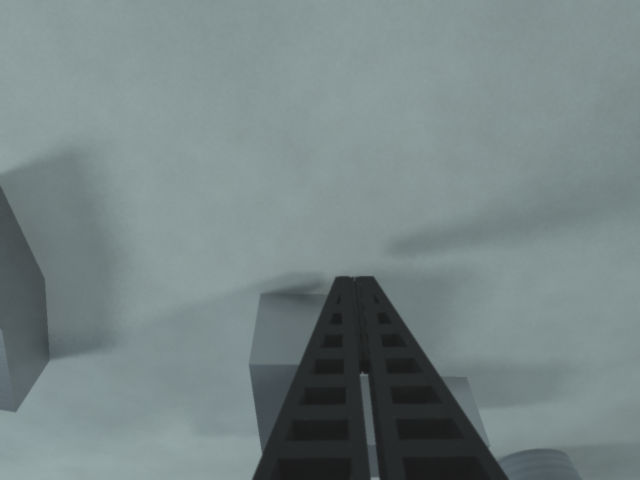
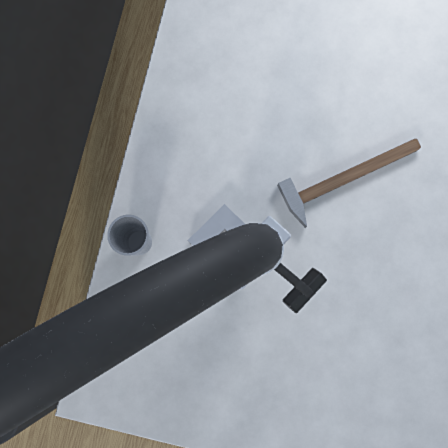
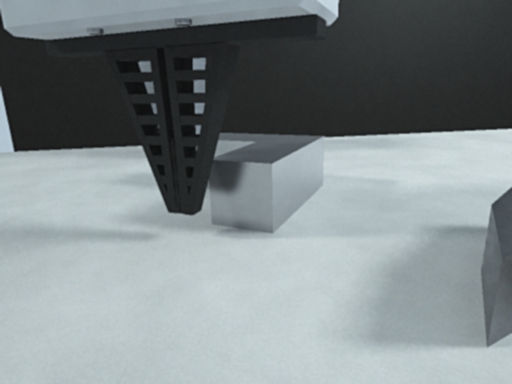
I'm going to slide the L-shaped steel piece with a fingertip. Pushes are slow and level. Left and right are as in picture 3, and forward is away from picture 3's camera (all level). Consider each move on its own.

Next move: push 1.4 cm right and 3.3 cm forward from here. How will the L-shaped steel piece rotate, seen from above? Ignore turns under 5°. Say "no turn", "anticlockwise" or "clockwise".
no turn

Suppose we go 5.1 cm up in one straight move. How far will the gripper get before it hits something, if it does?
All the way

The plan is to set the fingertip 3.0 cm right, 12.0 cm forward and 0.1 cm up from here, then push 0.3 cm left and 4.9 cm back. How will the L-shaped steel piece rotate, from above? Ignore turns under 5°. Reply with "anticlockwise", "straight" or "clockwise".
straight

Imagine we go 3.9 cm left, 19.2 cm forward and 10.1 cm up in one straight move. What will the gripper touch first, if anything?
The cup

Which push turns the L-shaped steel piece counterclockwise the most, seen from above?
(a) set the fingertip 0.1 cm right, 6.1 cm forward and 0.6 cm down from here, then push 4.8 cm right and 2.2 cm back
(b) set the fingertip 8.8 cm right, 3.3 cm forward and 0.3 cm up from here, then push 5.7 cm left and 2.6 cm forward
(a)

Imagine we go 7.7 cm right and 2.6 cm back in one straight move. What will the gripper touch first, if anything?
Nothing

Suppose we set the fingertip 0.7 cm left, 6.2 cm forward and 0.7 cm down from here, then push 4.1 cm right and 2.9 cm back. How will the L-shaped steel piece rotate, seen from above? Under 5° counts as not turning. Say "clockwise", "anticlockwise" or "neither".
anticlockwise

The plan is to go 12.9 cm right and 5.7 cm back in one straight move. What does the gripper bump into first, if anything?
The hammer

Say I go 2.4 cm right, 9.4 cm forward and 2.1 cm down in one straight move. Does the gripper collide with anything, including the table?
Yes.

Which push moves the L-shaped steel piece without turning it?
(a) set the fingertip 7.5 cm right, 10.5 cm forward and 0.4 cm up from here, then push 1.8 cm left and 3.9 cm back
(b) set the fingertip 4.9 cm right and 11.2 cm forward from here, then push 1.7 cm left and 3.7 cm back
(b)

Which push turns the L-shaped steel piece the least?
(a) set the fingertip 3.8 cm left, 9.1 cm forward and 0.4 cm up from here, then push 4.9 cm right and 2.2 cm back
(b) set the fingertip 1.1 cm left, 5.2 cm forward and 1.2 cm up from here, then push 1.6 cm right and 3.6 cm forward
(a)
